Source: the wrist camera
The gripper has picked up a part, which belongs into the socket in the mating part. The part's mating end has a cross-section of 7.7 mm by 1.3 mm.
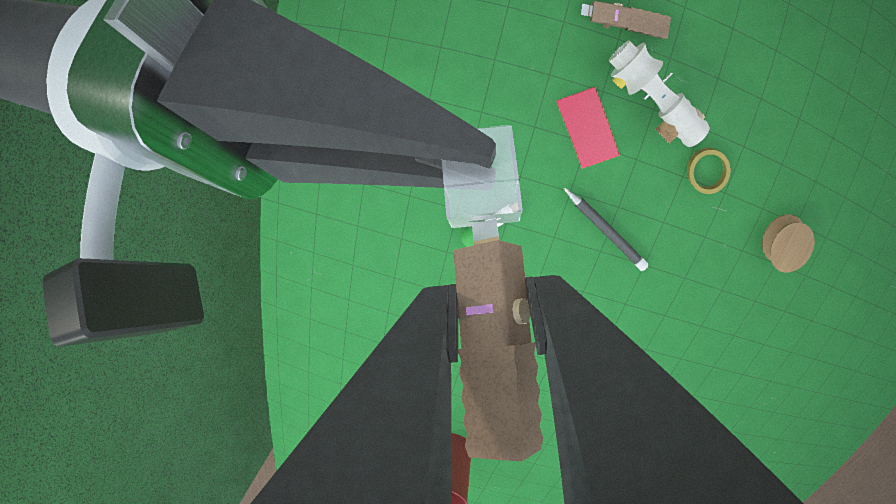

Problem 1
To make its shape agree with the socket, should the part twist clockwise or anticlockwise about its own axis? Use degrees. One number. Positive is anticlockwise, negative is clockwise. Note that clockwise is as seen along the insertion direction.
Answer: -31
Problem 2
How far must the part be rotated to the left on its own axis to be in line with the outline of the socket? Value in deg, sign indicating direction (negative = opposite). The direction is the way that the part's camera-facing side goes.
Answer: -31
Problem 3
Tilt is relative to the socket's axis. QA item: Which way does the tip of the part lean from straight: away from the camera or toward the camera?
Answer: The tip leans 3° away from the camera.
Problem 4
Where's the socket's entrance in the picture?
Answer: x=485, y=220
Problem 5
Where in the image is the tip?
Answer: x=485, y=221
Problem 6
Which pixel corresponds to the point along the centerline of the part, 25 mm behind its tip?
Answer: x=494, y=317
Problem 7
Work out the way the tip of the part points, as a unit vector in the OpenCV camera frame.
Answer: [-0.08, -0.98, 0.19]
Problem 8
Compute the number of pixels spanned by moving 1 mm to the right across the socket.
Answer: 3.8
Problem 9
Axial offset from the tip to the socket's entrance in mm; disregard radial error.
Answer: 0 mm
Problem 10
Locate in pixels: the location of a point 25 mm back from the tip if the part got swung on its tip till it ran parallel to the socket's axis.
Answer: x=494, y=317
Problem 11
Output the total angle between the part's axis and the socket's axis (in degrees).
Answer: 3
